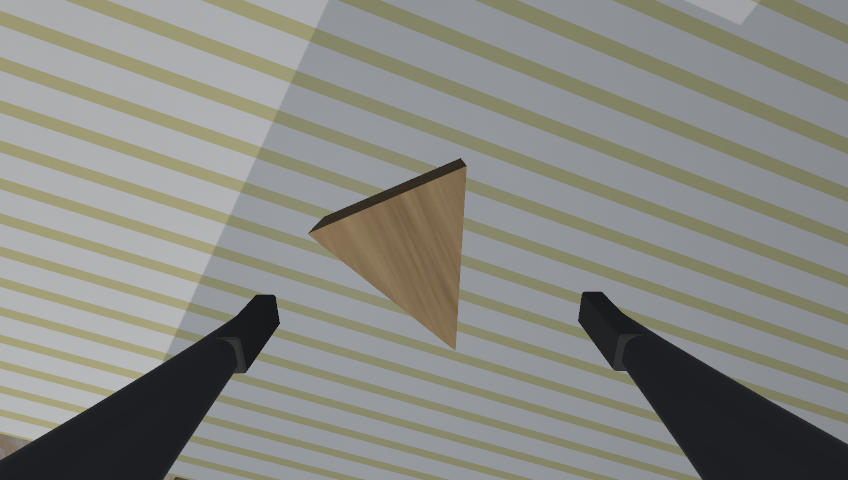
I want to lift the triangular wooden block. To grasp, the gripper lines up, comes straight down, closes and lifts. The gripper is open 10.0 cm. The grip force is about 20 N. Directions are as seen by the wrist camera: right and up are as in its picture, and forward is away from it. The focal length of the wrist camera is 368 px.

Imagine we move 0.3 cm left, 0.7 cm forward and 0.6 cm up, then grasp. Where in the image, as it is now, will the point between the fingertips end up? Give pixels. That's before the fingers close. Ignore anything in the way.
(418, 287)

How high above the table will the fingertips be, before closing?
1.7 cm

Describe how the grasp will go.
It's held firmly, and lifts cleanly.
